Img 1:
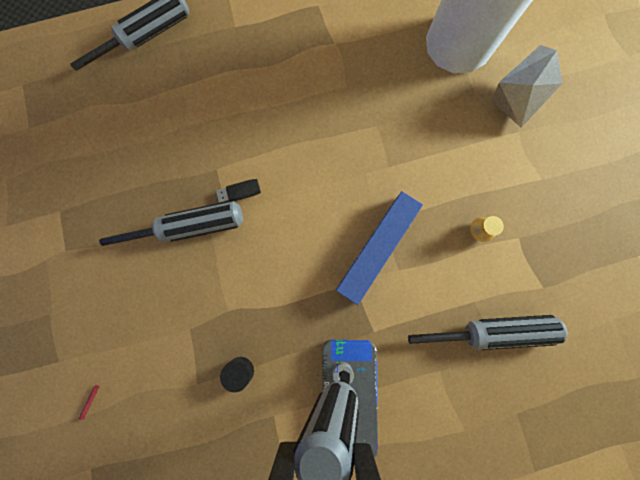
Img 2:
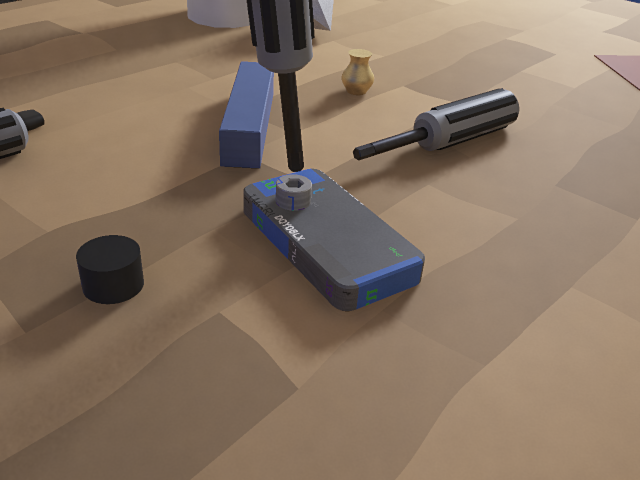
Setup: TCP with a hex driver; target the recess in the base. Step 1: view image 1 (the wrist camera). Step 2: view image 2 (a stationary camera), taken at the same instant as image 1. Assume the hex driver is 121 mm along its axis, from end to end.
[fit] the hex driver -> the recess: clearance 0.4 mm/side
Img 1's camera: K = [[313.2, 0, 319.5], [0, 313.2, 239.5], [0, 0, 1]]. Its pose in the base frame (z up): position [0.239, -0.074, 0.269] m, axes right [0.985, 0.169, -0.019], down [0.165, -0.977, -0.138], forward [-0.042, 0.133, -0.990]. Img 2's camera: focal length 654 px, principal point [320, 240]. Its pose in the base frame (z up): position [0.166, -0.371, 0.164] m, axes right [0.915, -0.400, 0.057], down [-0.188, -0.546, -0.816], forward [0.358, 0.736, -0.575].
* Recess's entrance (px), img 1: [343, 375]
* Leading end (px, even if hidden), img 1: [346, 375]
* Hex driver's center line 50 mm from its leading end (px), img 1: [339, 400]
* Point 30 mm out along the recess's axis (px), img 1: [345, 388]
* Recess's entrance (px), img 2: [294, 182]
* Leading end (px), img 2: [296, 168]
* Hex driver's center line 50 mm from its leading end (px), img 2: [285, 60]
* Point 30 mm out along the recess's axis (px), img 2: [296, 120]
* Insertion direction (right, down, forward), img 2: [-0.06, 0.82, 0.57]
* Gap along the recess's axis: 5.9 mm
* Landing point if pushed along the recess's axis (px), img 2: [295, 180]
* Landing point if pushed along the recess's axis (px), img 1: [345, 373]
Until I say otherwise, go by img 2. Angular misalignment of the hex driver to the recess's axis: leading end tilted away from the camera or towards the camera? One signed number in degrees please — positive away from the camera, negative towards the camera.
+4
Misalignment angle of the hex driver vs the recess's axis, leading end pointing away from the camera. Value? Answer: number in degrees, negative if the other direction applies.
+4
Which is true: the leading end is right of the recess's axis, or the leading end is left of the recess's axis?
Right
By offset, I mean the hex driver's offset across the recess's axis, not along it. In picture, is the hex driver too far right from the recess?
Yes
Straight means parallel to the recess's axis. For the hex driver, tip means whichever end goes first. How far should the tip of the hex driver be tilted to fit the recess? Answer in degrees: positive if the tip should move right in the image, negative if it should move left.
-7°
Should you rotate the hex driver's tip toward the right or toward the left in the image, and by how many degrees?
Toward the left, 7°
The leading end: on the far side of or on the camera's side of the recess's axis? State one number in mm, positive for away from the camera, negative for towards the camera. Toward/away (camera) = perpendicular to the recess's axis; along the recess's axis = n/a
+2.4
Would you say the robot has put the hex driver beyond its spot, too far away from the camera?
Yes
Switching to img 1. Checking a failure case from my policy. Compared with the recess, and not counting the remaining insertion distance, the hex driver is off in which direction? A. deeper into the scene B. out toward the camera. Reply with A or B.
B
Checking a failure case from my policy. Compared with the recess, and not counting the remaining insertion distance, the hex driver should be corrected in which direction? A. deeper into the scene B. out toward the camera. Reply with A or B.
A
